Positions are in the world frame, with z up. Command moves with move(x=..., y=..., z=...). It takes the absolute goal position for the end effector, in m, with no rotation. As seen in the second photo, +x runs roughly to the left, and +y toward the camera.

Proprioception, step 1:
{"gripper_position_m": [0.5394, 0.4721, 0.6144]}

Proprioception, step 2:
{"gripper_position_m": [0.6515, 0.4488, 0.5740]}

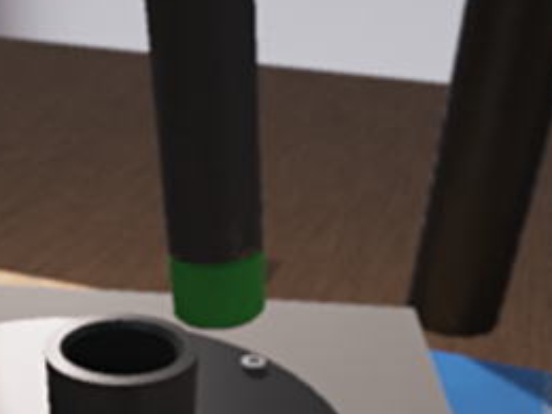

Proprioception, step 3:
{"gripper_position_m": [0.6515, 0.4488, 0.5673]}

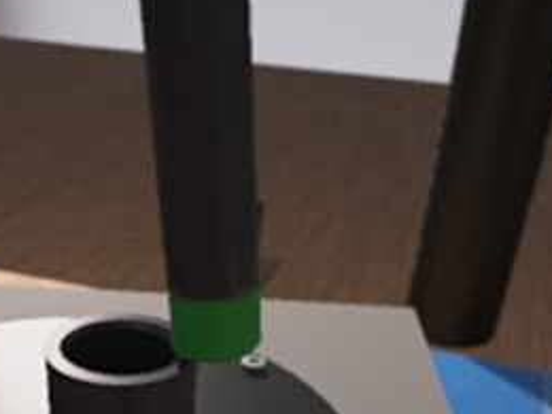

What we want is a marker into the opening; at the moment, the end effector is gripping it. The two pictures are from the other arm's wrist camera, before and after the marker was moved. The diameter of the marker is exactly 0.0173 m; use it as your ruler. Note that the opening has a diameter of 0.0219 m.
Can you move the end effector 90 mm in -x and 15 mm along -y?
move(x=0.5615, y=0.4338, z=0.5673)
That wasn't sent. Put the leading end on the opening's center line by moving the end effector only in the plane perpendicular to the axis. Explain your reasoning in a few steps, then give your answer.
Now at [0.6515, 0.4488, 0.5673]
Move by [0.0185, 0.0007, 0.0000]
x: 0.6515 + 0.0185 = 0.6700
y: 0.4488 + 0.0007 = 0.4495
z: 0.5673 + 0.0000 = 0.5673
Answer: move(x=0.6700, y=0.4495, z=0.5673)
